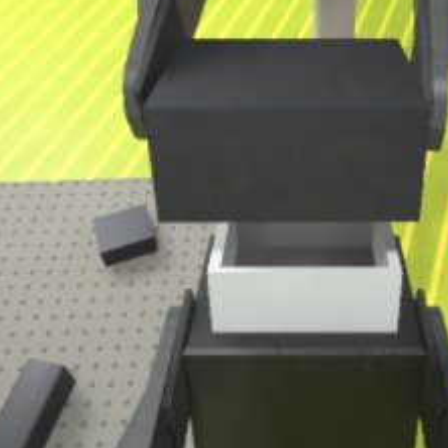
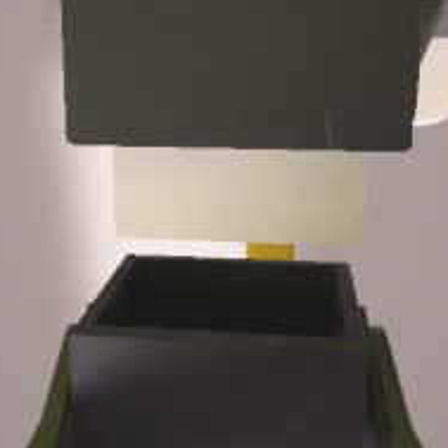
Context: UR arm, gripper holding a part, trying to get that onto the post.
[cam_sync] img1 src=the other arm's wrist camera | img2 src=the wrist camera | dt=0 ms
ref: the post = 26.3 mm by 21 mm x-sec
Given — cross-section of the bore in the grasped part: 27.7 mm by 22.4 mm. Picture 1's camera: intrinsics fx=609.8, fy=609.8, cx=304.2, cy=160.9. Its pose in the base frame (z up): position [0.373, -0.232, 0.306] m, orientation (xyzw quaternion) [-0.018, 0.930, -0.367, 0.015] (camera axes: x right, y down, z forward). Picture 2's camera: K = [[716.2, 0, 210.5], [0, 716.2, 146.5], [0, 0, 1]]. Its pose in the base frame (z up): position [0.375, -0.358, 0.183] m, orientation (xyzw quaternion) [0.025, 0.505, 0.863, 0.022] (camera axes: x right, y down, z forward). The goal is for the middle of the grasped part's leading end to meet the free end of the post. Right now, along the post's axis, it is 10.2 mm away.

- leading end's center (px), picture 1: [290, 171]
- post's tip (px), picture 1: [304, 228]
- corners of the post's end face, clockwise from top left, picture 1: [225, 192], [384, 192], [402, 272], [207, 272]
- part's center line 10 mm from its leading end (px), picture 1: [289, 105]
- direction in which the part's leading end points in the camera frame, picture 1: [0.00, 0.88, 0.47]
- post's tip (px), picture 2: [243, 215]
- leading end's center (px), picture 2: [227, 292]
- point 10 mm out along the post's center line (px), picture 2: [242, 294]
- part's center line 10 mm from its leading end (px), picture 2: [226, 367]
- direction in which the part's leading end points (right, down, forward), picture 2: [0.00, -0.98, -0.18]
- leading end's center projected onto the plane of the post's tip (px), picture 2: [227, 213]
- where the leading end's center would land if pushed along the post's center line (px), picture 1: [291, 231]
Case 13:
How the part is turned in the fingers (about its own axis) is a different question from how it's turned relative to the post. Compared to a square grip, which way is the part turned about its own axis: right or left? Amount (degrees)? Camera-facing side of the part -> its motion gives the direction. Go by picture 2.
6 deg left
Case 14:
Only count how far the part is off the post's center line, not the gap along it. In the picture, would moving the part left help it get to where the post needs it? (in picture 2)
No
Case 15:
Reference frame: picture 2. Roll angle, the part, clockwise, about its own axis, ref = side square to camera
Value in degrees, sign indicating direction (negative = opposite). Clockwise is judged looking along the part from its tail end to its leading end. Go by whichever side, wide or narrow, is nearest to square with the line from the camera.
-5
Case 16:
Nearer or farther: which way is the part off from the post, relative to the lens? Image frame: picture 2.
Farther
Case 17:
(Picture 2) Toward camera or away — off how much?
0.9 mm away from the camera.
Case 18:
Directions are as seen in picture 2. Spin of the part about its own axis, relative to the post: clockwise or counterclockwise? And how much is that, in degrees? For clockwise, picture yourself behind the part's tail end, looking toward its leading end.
0 deg
